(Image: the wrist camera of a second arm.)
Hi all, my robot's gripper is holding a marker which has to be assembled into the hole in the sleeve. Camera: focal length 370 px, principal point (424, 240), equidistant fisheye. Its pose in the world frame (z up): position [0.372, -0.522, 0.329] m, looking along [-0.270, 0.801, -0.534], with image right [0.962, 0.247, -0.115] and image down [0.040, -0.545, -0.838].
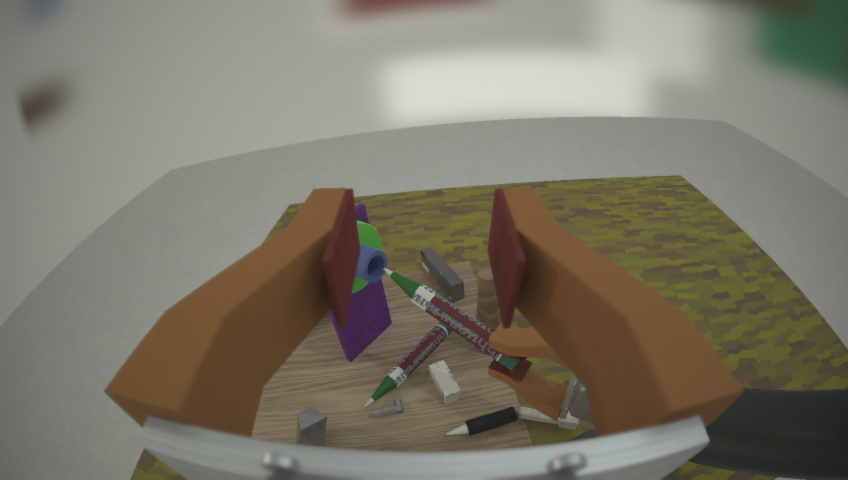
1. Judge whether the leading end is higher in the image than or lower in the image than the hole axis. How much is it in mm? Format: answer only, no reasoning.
1.4 mm higher

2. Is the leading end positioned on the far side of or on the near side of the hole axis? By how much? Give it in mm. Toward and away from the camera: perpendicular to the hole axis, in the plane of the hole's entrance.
0.6 mm to the near side

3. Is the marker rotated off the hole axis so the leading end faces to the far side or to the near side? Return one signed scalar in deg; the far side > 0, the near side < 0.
-15.2

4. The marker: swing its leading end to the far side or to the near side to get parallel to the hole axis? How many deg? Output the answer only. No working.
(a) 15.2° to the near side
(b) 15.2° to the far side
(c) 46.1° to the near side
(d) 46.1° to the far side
b

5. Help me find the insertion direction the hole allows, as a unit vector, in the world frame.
[-0.93, 0.37, 0.00]

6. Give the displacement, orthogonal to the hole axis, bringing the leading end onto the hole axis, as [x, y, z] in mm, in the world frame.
[-0.2, -0.5, -1.4]

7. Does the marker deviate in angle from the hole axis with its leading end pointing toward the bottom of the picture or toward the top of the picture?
Up
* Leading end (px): (383, 268)
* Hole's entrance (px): (376, 267)
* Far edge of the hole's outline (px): (383, 269)
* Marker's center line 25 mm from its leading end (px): (405, 283)
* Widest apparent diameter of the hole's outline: 24 px
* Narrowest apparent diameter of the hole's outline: 15 px
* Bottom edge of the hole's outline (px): (371, 278)
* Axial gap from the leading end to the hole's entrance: 9.5 mm
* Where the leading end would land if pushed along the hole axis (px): (376, 265)
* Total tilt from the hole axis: 20.2°
